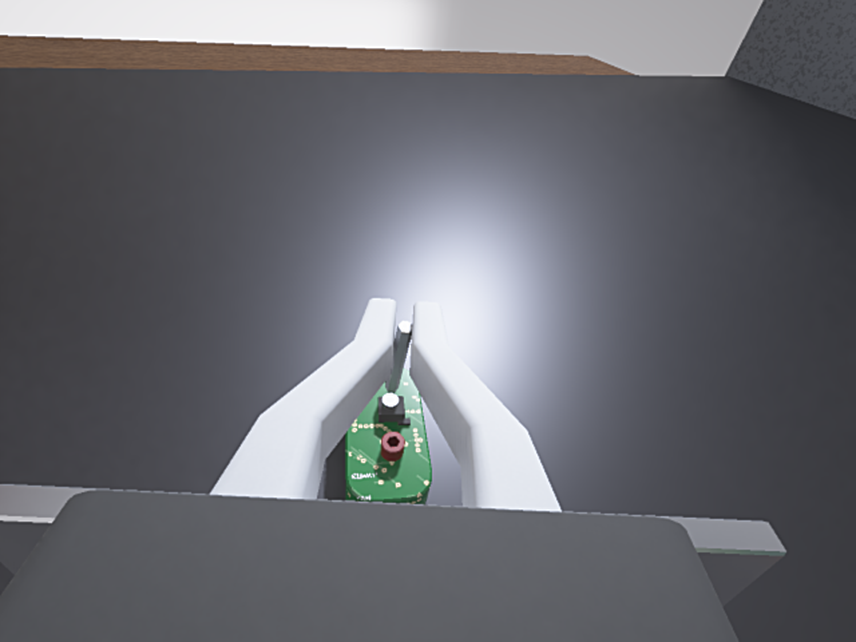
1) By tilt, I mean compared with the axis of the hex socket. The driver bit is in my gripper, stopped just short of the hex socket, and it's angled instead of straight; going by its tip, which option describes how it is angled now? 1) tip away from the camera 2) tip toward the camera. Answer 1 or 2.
1
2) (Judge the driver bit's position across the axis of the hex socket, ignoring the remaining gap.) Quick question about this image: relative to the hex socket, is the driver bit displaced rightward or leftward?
It's displaced leftward.
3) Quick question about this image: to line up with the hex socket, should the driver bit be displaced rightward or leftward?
It should be displaced rightward.
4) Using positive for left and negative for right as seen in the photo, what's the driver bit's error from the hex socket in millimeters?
+2.9 mm
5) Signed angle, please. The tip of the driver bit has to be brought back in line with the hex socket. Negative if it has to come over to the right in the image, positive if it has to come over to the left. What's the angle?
-4°
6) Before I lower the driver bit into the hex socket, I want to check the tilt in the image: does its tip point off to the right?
No
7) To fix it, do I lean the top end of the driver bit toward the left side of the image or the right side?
Left side
